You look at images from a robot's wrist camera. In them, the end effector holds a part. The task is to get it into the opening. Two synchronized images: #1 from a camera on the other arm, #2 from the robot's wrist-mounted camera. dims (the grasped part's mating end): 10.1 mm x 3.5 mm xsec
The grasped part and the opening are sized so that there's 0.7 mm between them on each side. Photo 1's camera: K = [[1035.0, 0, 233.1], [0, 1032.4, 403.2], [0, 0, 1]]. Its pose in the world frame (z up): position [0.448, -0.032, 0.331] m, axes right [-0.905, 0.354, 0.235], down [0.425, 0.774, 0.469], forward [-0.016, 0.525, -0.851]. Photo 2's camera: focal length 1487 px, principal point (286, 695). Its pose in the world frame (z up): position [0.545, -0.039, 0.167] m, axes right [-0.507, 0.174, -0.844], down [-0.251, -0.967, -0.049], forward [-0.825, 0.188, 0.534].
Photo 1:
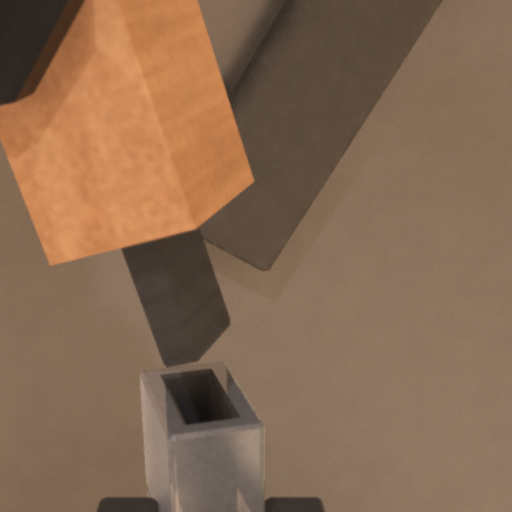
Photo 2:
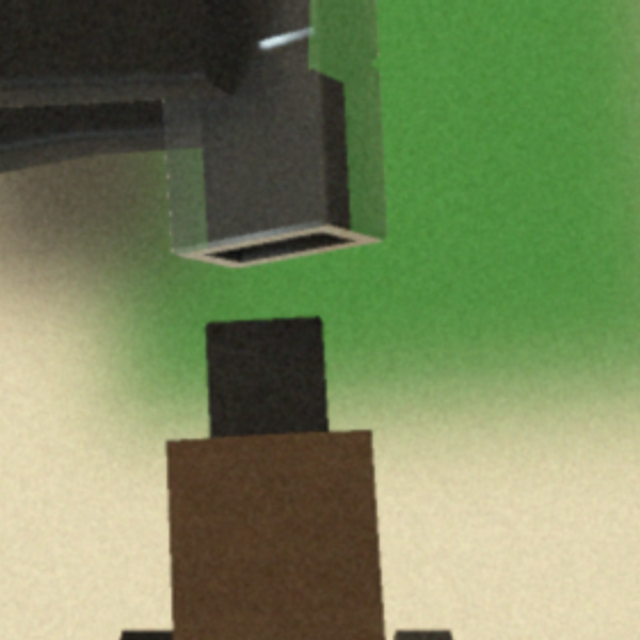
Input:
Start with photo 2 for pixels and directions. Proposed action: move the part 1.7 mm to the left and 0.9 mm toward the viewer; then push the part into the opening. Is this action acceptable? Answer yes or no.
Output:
No. That move goes the wrong way. Tilt the part's tail end 18 deg away from the viewer, pivoting on its tip. Twist it 34 deg anticlockwise, as seen from its tail end. Shift the part 1.7 mm to the right and 0.9 mm toward the viewer. Then push it straight in.
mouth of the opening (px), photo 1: (198, 395)
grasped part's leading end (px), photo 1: (199, 345)
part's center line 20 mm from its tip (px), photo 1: (131, 151)
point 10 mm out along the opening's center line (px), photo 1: (195, 305)
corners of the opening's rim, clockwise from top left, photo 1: (164, 375), (208, 370), (235, 416), (187, 422)
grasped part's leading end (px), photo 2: (264, 327)
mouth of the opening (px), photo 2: (279, 248)
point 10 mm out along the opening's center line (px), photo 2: (285, 366)
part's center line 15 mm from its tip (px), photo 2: (272, 491)
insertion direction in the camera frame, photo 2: [-0.05, -0.99, -0.10]
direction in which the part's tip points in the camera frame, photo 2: [-0.05, -0.98, 0.21]
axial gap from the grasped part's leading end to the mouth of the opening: 6.5 mm
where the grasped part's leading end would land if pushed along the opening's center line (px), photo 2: (259, 251)
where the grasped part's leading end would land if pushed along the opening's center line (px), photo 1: (201, 403)
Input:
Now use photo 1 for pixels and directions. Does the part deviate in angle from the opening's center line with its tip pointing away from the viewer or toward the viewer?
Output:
toward
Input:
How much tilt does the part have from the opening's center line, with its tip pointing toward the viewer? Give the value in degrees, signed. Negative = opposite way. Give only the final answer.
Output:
+7
